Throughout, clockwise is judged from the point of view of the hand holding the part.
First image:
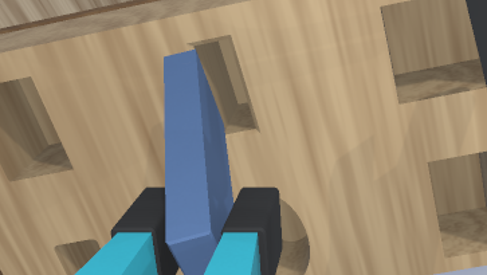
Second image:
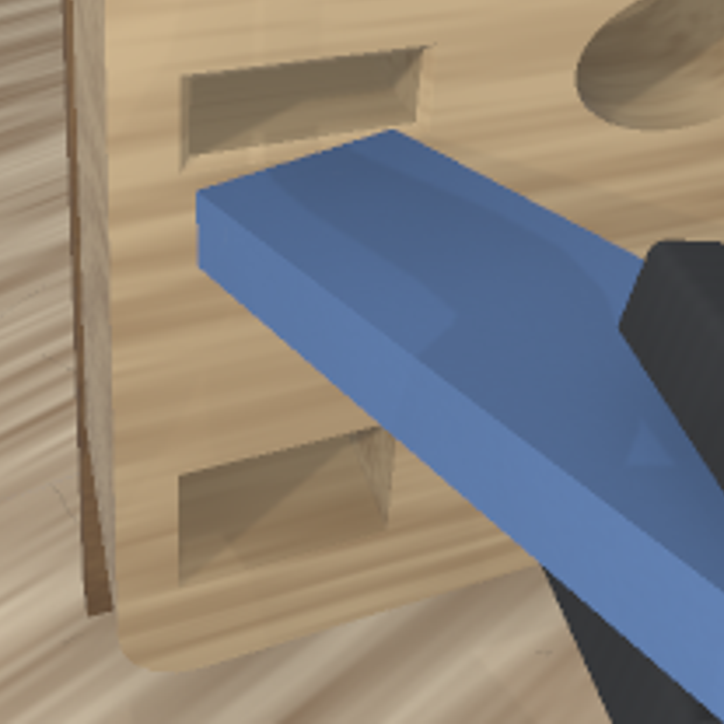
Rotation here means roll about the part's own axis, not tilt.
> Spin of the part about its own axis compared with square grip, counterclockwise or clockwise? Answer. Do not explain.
Counterclockwise
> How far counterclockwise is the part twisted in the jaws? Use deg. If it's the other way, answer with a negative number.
7
